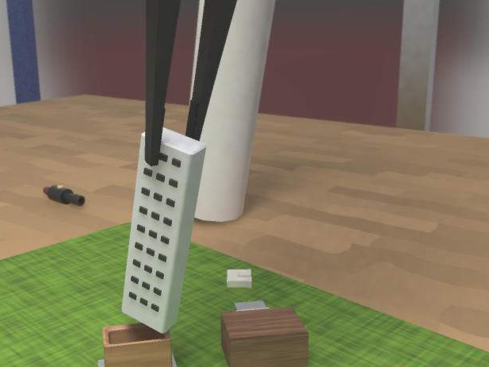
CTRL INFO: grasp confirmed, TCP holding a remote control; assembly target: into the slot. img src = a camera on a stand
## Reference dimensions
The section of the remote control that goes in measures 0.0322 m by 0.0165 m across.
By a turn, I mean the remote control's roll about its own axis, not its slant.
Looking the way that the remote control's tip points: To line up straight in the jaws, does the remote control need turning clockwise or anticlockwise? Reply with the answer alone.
clockwise

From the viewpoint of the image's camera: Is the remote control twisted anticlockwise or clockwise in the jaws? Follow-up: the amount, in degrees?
21 degrees anticlockwise

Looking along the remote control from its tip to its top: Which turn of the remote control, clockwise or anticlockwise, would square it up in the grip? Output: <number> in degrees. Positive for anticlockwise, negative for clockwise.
+21
